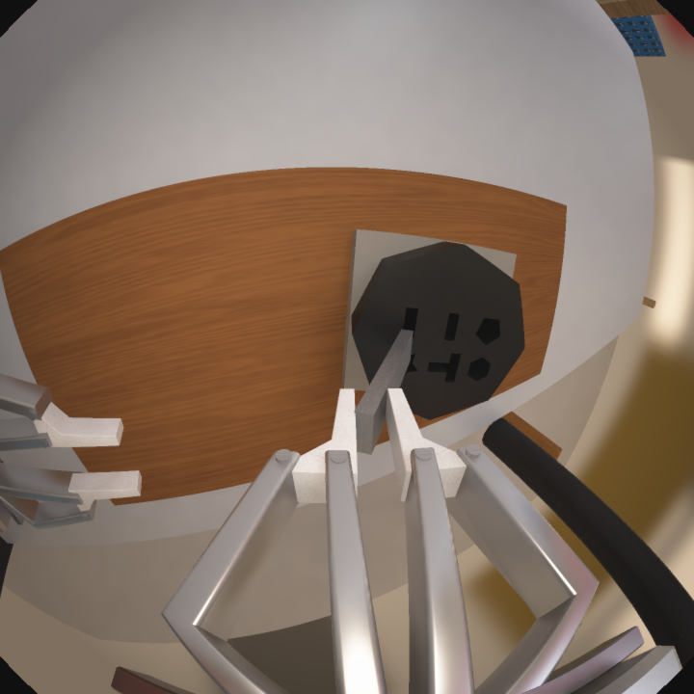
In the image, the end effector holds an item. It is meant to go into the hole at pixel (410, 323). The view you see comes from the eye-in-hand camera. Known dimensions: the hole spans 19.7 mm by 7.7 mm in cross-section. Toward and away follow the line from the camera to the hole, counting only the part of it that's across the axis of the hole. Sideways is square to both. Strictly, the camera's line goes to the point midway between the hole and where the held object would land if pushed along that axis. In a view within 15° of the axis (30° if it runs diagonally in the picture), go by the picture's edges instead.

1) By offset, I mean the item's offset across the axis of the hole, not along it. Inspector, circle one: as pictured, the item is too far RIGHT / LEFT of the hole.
Left
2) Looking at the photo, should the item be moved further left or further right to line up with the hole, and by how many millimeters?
Further right, 9 mm
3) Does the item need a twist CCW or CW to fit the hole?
It needs a 4° twist CW.
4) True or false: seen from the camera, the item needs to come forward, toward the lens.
True
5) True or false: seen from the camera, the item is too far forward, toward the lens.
False
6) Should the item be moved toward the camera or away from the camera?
toward the camera
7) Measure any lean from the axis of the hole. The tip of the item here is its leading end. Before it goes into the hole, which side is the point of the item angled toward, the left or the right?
It's angled toward the right.
